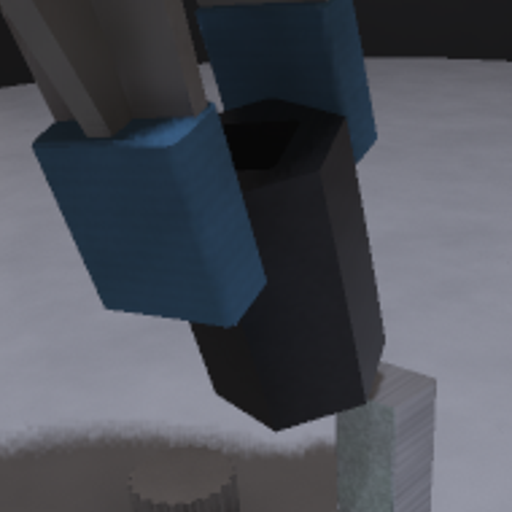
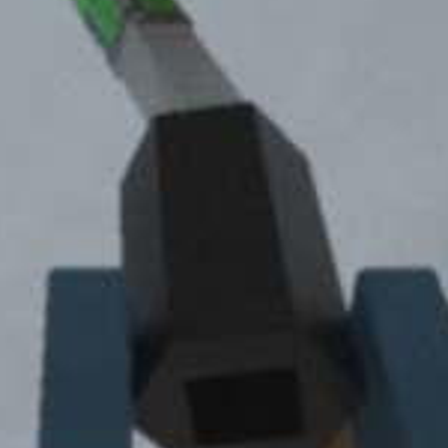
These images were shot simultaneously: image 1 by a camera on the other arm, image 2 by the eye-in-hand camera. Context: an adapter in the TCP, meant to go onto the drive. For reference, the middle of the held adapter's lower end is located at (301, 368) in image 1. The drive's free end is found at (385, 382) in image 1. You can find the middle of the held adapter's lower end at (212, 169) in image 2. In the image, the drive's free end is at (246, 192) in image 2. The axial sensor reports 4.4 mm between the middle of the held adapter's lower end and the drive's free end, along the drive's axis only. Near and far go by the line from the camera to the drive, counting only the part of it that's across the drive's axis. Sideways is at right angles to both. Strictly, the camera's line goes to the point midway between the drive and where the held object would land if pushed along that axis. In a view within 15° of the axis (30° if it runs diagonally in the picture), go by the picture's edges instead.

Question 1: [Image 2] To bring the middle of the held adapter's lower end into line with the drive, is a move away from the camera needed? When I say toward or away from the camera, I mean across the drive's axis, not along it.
Yes
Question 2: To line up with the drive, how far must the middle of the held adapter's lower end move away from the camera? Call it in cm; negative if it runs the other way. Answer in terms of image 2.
1.37
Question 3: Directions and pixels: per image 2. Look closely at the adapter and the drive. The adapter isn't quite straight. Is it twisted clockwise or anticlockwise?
anticlockwise
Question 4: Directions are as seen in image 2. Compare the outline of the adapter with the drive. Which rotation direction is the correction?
Clockwise
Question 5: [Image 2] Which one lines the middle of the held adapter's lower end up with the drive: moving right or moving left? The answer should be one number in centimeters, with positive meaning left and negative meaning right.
-0.26
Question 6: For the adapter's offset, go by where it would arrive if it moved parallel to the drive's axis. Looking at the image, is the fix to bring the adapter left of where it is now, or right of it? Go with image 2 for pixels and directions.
The fix is to bring it right.
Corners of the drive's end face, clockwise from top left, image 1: (331, 386), (376, 359), (438, 379), (395, 408)
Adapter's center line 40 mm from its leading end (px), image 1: (242, 152)
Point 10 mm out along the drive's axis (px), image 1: (385, 327)
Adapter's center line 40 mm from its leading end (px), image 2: (244, 400)
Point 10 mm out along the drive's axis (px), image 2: (274, 235)
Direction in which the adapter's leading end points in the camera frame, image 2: [0.00, -0.53, 0.85]
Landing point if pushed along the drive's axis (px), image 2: (201, 151)
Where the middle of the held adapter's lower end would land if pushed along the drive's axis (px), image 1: (302, 392)
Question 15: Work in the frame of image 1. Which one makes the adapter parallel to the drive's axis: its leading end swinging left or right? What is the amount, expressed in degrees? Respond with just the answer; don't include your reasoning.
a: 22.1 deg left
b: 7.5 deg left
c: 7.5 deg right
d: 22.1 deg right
b
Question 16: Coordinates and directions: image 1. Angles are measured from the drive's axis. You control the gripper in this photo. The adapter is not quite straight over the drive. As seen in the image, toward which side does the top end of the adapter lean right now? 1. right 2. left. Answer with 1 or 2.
2
